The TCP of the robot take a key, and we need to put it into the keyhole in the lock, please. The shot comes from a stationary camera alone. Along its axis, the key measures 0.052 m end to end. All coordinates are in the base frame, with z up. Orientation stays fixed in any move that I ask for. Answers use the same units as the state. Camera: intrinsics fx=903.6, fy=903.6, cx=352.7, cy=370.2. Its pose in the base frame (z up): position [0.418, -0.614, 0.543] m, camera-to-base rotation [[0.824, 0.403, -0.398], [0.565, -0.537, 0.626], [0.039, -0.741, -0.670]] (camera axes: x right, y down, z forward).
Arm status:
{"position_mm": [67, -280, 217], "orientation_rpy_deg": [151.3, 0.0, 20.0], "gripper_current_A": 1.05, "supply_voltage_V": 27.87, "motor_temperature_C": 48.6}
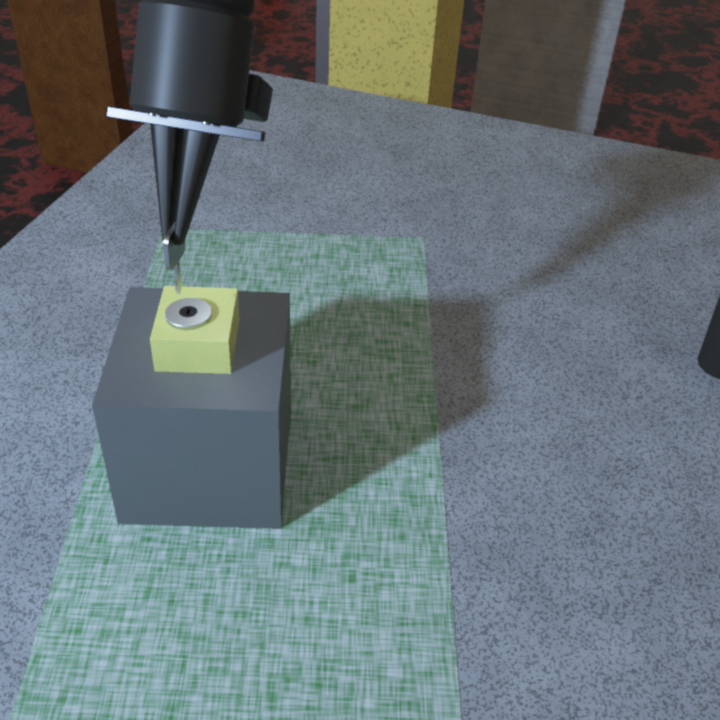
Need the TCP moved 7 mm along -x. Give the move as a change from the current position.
[-7, 0, 0]
